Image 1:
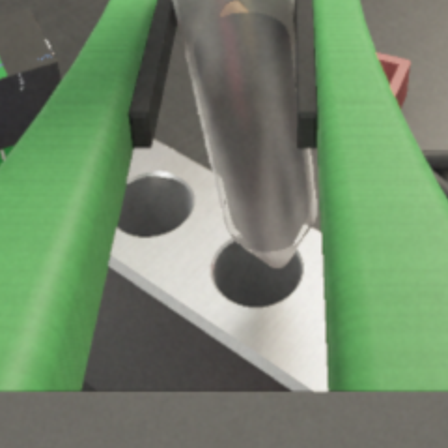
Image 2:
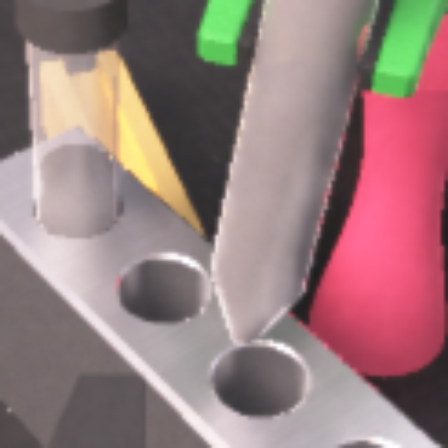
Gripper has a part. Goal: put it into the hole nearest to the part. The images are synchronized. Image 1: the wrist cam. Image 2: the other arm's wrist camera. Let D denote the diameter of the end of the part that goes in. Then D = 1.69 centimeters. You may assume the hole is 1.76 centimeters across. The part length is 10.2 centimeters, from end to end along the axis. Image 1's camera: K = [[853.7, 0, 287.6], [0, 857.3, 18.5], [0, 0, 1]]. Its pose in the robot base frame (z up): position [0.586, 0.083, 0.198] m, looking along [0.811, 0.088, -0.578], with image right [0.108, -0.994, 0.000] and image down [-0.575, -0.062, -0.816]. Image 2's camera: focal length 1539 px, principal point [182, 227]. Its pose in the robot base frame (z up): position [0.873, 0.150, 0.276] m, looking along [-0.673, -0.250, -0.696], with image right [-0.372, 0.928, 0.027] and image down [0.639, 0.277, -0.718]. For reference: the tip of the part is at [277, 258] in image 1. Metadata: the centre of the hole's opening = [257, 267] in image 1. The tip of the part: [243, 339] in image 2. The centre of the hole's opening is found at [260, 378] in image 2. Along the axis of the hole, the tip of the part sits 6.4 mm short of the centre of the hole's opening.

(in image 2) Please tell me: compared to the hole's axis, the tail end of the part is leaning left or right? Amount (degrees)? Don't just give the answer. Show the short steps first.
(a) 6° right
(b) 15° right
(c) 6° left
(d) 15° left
Bottom at [243, 339]
50 mm back along its center line: [294, 118]
If it were straight, that would be at [260, 132]
The difference has a component of 32.4 px right
At about 6.23 px/mm, that's 32.4 / 6.23 = 5.2 mm
Its tail end leans asin(5.2 / 50) = 6° that way, so its bottom points left
Answer: a
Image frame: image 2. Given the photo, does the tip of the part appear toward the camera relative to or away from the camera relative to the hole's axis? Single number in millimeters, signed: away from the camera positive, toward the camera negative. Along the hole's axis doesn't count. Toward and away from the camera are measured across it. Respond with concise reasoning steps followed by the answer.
Image 2: bottom at [243, 339], hole at [260, 378]
Image 1: bottom at [277, 258], hole at [257, 267]
Let g be the gap along the axis, d the offset away from image 2's camera, and s the offset to the right in image 2
s ≈ -3.7 mm
In image 2 it looks 6.8 mm out along the axis: 0.65 g + 0.76 d + 0.01 s = 6.8
In image 1 it looks 1.6 mm out along the axis: 0.62 g - 0.78 d - 0.09 s = 1.6
Solving: g = 6.4 mm, d = 3.5 mm
Answer: +3.5
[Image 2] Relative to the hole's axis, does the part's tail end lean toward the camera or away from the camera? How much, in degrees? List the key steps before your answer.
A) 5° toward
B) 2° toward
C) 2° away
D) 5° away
Bottom at [243, 339]
50 mm back along its center line: [294, 118]
If it were straight, that would be at [260, 132]
The difference has a component of 18.5 px away from the camera
At about 3.98 px/mm, that's 18.5 / 3.98 = 4.6 mm
Its tail end leans asin(4.6 / 50) = 5° that way, so its bottom points toward the camera
Answer: D
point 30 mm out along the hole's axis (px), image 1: [253, 158]
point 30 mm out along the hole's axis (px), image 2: [271, 264]
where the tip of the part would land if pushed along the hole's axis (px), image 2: [241, 362]
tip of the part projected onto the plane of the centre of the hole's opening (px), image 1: [278, 279]
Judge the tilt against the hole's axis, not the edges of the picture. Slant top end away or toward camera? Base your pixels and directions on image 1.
away
